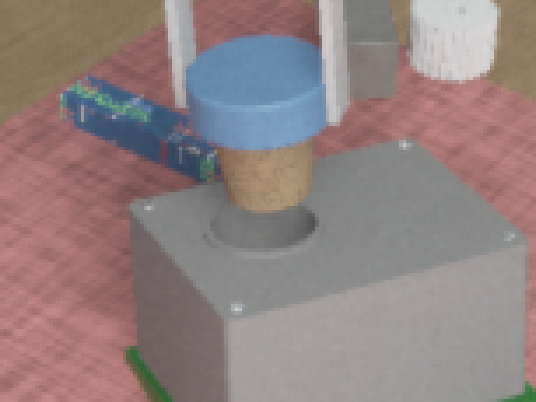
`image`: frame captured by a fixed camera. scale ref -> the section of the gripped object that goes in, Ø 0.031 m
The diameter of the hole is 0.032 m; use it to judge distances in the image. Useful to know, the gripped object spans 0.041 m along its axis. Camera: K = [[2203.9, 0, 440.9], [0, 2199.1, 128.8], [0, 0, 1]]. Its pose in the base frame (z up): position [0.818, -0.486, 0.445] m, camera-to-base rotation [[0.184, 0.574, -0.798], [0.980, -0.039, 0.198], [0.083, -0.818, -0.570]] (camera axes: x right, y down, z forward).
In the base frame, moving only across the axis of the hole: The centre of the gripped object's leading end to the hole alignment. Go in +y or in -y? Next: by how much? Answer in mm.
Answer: -y, 2.5 mm

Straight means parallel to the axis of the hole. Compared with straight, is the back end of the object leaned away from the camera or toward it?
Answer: Toward the camera

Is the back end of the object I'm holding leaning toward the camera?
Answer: Yes.

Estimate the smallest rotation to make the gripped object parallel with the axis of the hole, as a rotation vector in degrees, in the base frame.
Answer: [-3, -4, -1]

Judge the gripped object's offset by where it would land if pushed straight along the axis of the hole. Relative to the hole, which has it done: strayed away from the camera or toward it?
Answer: away

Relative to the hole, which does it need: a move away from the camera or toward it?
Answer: toward

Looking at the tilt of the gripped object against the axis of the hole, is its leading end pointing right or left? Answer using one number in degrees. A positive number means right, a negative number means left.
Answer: 3

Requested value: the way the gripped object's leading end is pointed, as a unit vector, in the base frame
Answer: [0.08, 0.10, -0.99]

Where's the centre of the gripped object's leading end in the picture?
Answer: (269, 187)

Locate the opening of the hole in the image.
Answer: (264, 223)

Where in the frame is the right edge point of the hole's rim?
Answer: (317, 221)

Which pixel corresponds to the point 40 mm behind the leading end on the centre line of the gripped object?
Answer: (258, 72)

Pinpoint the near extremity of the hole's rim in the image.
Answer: (264, 249)

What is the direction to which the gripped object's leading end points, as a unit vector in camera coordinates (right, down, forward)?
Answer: [0.03, 0.85, 0.52]

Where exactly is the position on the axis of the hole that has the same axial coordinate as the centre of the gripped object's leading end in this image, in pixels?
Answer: (263, 197)
